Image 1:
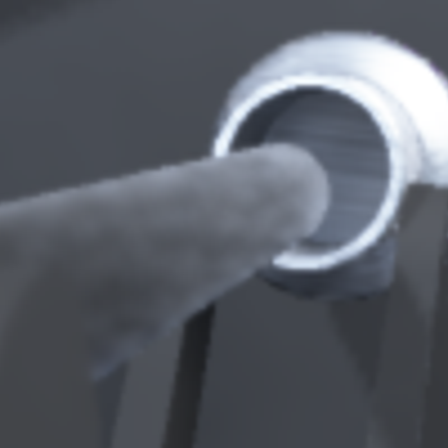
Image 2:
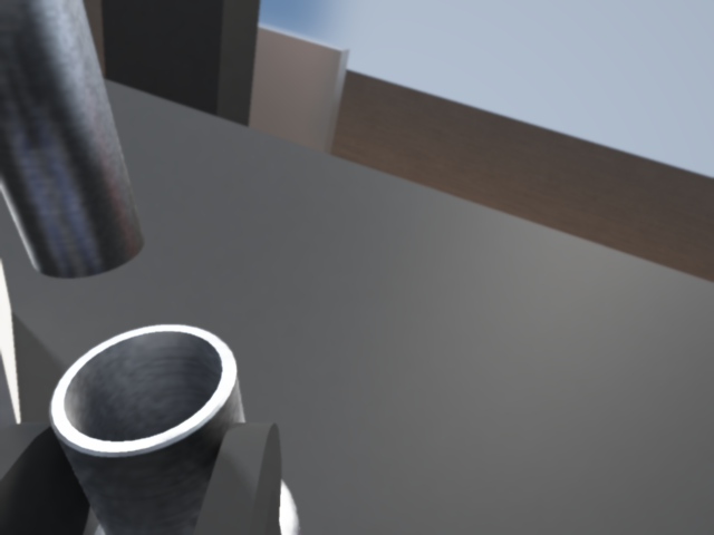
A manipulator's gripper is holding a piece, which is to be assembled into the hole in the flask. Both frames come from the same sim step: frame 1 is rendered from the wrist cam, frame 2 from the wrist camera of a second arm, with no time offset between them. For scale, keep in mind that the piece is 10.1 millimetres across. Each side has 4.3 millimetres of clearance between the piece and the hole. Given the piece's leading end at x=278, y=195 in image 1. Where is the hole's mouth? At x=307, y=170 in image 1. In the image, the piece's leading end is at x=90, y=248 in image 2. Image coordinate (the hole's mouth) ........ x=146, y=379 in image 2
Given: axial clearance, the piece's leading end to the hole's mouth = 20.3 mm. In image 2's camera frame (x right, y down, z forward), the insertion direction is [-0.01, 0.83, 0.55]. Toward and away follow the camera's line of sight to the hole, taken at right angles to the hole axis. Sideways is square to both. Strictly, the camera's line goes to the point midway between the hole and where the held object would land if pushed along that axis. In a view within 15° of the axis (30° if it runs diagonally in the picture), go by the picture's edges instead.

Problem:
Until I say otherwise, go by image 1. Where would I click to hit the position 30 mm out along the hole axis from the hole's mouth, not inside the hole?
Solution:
x=273, y=177
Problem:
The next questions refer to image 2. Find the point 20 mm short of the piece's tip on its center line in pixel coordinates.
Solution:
x=15, y=26
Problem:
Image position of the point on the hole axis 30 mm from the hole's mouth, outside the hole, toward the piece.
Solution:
x=74, y=147
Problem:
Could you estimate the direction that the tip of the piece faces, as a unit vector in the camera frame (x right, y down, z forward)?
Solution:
[-0.02, 0.82, 0.57]
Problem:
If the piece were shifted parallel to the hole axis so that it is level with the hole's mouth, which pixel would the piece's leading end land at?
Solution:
x=137, y=391
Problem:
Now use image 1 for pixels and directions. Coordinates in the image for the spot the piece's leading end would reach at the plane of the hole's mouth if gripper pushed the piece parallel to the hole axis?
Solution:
x=301, y=189
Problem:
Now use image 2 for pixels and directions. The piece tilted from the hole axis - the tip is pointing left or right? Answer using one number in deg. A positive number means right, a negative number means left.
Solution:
0
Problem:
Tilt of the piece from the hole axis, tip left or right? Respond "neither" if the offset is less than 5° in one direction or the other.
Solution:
neither
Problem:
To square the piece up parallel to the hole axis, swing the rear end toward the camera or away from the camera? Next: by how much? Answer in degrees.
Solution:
away, 1°
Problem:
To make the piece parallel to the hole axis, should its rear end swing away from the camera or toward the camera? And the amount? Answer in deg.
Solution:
away, 1°
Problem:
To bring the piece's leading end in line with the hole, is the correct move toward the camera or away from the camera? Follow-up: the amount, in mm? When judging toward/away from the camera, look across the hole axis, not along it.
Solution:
away, 1.6 mm
